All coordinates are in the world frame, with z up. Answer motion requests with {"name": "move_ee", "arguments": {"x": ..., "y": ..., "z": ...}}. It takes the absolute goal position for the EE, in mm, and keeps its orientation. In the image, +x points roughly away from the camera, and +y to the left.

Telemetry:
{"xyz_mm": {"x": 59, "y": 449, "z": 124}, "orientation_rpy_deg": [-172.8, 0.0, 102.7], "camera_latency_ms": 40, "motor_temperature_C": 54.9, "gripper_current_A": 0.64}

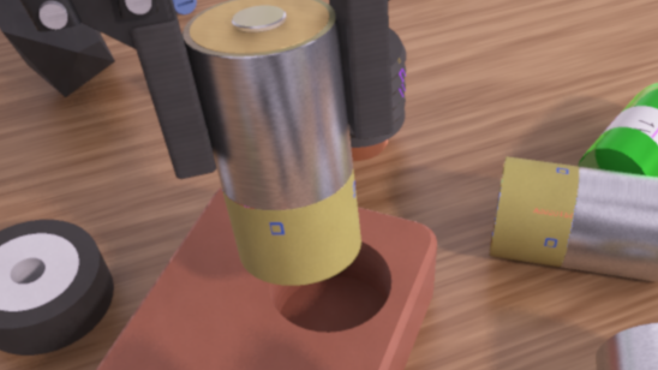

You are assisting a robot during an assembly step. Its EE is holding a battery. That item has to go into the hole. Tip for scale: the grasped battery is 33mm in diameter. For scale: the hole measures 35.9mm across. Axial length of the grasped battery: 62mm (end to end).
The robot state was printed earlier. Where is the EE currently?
{"x": 59, "y": 449, "z": 124}

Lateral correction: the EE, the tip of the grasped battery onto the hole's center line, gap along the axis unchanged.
{"name": "move_ee", "arguments": {"x": 60, "y": 442, "z": 124}}

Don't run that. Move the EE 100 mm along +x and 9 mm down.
{"name": "move_ee", "arguments": {"x": 159, "y": 449, "z": 115}}
